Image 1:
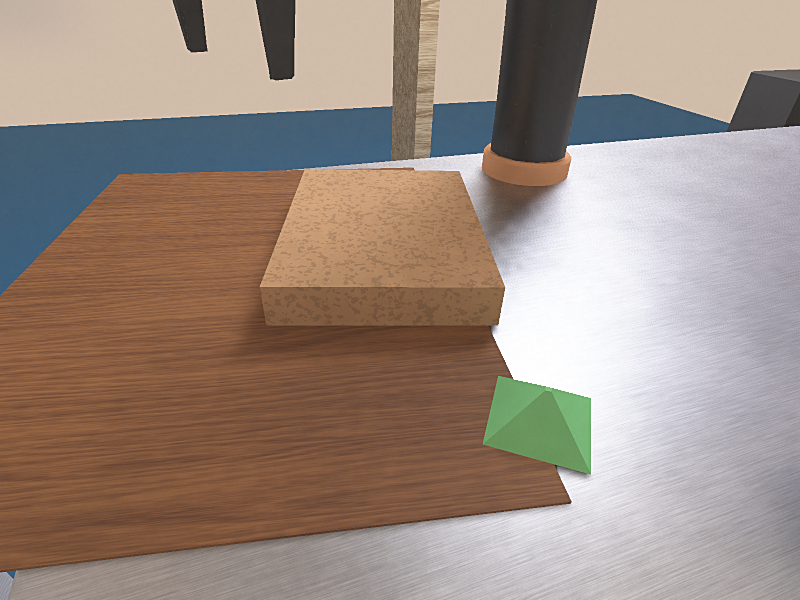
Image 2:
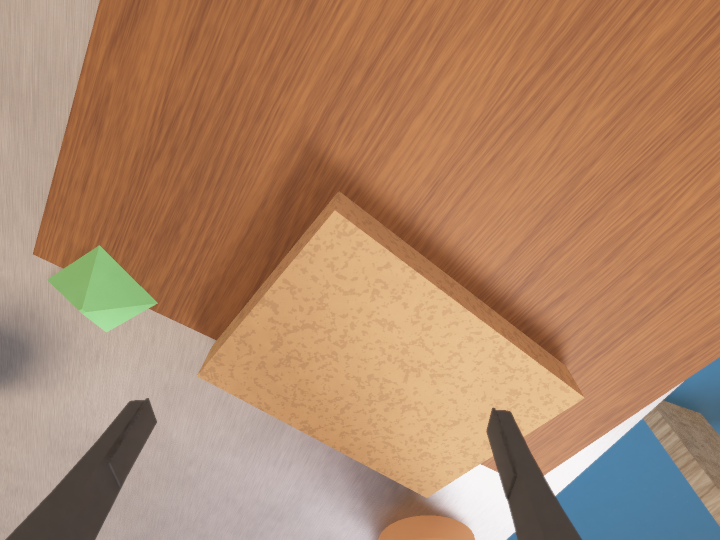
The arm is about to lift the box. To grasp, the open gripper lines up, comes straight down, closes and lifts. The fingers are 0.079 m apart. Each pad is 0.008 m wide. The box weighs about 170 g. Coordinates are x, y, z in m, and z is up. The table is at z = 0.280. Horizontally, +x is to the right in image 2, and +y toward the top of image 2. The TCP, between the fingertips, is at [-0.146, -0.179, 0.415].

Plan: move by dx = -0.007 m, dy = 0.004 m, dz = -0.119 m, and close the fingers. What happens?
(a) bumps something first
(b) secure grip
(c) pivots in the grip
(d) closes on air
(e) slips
e

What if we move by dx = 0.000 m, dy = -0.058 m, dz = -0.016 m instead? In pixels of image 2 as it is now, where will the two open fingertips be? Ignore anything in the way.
[217, 490] and [450, 497]

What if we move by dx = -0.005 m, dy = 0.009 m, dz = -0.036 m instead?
[183, 292] and [445, 299]
